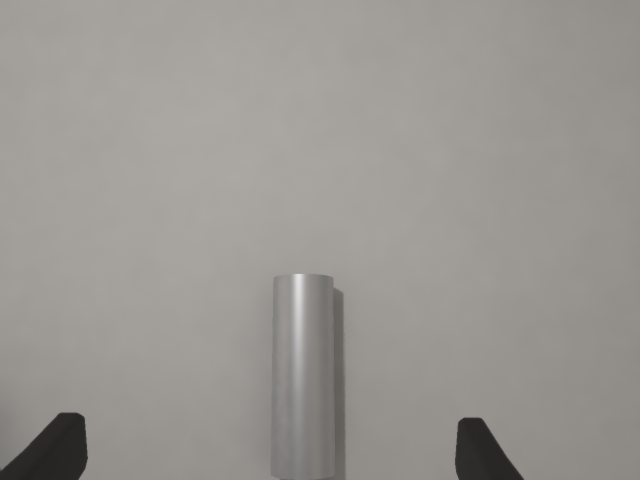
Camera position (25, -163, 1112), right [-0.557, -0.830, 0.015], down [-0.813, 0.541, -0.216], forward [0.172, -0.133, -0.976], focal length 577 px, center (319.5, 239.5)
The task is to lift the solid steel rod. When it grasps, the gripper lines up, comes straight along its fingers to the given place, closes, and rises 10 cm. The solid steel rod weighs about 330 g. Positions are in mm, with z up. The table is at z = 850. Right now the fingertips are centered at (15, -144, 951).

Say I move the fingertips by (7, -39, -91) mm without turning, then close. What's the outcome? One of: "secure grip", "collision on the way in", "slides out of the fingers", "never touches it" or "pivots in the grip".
secure grip

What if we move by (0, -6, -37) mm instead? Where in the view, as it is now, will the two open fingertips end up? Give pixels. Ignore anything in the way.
(146, 413) and (444, 417)

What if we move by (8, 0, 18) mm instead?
(40, 416) and (453, 421)

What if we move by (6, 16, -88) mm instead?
(126, 422) and (364, 425)

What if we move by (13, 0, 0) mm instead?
(61, 395) and (426, 399)

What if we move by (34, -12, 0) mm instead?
(64, 307) and (417, 312)

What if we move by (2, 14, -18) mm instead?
(64, 453) and (399, 457)

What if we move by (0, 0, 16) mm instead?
(60, 446) and (473, 451)

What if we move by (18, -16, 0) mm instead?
(106, 346) and (463, 351)
